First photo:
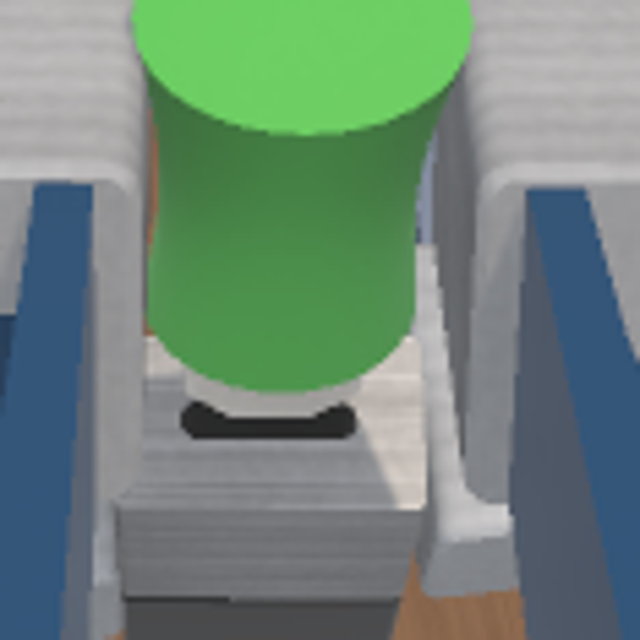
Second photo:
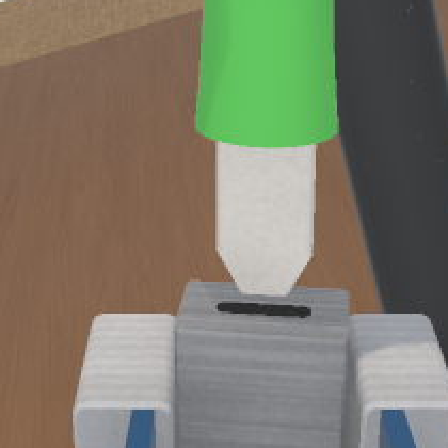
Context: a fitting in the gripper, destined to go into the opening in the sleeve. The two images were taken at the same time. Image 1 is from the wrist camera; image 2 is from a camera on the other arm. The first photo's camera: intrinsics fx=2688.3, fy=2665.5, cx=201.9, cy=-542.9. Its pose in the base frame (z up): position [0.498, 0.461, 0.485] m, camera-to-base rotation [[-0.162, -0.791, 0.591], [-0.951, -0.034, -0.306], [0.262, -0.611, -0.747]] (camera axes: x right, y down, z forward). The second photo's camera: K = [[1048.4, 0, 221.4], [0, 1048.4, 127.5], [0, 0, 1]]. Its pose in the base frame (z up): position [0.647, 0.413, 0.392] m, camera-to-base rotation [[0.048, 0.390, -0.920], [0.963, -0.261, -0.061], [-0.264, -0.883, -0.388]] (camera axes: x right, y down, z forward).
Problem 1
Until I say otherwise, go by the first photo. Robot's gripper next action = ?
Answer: It's lined up and straight, so slide it straight in.
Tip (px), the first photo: (269, 409)
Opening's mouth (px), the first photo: (269, 420)
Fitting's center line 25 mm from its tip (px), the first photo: (282, 261)
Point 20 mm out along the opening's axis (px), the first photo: (278, 308)
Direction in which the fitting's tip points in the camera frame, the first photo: [-0.01, 0.60, 0.80]
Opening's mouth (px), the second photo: (263, 309)
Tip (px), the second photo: (264, 292)
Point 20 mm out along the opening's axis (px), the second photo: (265, 146)
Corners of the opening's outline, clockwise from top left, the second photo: (218, 301), (311, 306), (310, 318), (215, 312)
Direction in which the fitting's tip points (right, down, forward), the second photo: [0.00, 0.92, 0.39]
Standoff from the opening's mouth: 2.2 mm
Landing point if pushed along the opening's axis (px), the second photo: (263, 309)
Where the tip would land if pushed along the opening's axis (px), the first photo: (269, 420)
